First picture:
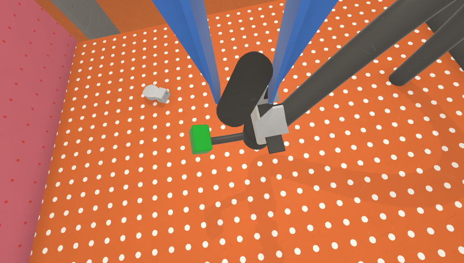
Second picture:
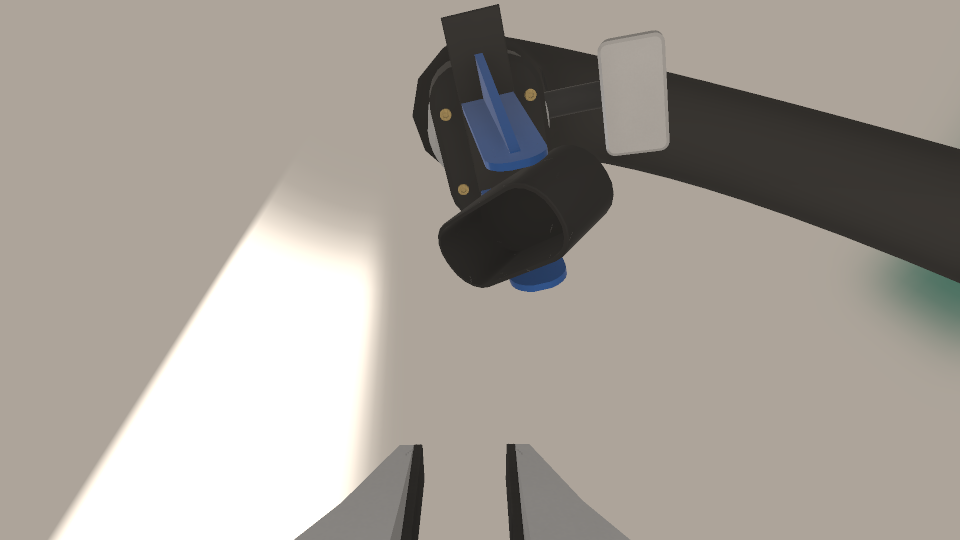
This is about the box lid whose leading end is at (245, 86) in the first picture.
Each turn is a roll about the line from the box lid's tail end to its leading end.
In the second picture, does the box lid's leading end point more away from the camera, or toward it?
toward
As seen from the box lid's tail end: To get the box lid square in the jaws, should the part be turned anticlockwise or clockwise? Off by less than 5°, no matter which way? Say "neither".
anticlockwise
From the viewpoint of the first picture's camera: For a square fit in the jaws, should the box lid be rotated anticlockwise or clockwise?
anticlockwise
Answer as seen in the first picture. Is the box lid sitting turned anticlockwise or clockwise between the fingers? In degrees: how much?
27° clockwise
